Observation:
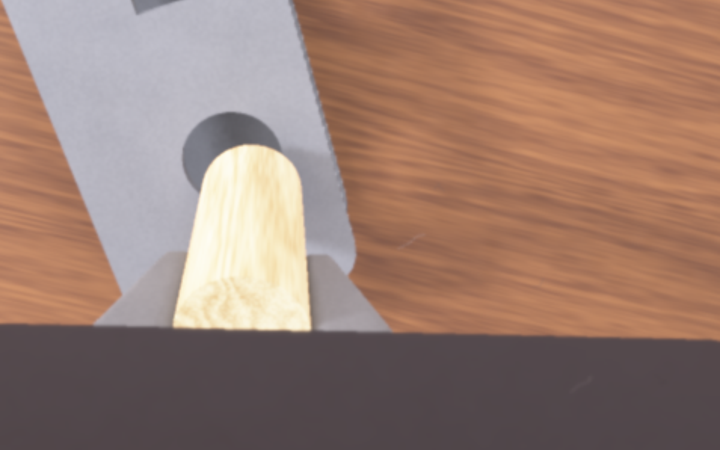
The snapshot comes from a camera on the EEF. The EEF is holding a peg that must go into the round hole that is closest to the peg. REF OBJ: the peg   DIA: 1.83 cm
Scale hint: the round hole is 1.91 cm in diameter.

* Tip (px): [252, 191]

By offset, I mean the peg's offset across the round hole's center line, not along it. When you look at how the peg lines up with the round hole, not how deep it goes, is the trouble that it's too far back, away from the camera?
Yes

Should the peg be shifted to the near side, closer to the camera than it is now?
Yes
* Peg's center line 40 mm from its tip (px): [243, 305]
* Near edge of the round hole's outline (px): [237, 112]

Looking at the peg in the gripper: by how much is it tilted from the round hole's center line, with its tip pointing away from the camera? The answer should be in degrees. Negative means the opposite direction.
0
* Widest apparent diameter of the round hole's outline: 101 px
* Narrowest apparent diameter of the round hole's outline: 93 px

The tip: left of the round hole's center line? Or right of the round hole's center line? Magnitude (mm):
Right, 4 mm

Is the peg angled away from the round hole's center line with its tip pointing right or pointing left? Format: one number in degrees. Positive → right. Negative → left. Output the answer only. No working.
0
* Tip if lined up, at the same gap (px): [231, 168]
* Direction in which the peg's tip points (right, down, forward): [0.04, -0.40, 0.92]
